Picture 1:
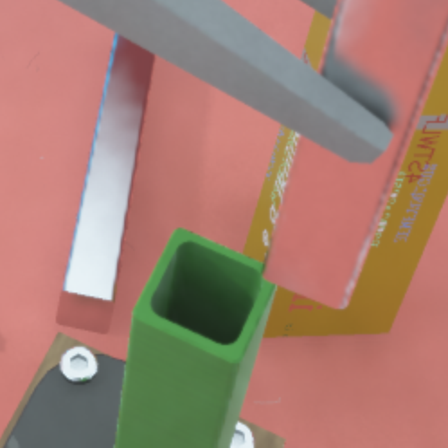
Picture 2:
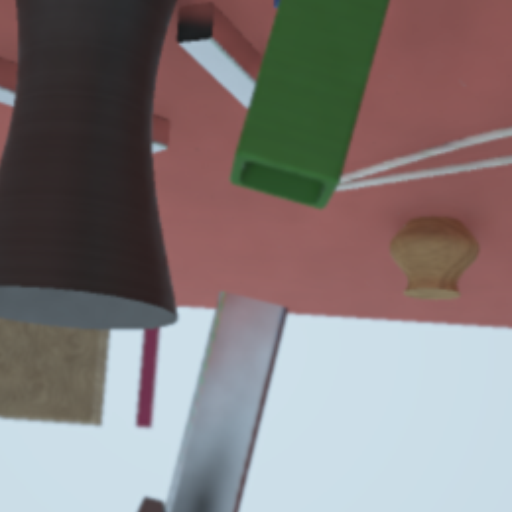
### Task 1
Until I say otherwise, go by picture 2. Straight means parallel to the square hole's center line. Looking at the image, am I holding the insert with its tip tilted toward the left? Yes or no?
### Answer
Yes
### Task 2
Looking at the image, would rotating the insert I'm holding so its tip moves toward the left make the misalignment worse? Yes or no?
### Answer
Yes
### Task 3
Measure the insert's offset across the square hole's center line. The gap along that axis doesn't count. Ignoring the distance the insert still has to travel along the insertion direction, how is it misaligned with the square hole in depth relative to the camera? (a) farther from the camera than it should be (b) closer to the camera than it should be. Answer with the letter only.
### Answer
a
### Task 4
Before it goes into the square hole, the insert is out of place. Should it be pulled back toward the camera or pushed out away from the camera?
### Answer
Pulled back
